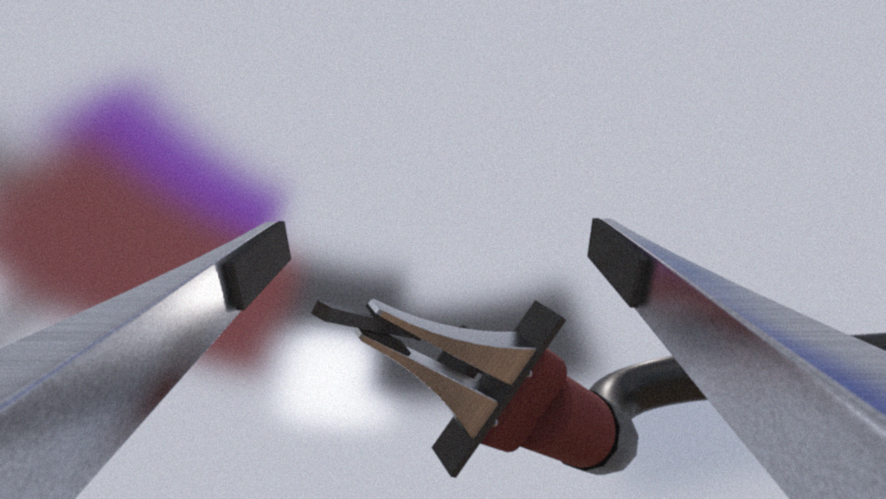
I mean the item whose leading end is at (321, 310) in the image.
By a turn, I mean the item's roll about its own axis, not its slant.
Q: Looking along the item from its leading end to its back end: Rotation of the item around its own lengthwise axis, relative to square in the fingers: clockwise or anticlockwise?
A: Anticlockwise

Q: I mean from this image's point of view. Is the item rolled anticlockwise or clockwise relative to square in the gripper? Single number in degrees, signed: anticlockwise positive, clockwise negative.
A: 12
